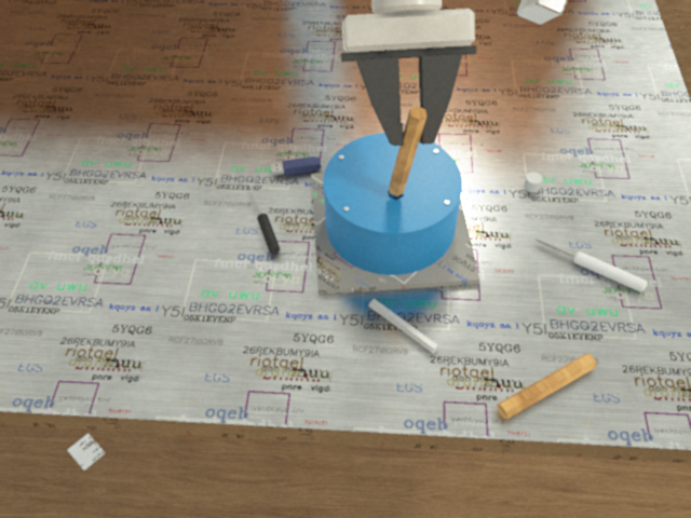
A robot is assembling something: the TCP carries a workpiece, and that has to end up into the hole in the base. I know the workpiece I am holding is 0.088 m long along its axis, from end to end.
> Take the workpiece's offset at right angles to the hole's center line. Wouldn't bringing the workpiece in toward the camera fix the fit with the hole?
No
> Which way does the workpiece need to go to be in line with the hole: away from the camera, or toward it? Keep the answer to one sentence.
It needs to go away from the camera.
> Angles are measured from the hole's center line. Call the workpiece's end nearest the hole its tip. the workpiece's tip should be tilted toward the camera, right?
yes
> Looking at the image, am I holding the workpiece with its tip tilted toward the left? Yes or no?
Yes
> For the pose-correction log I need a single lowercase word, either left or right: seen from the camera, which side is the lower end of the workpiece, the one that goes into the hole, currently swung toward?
left
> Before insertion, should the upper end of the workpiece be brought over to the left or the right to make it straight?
left
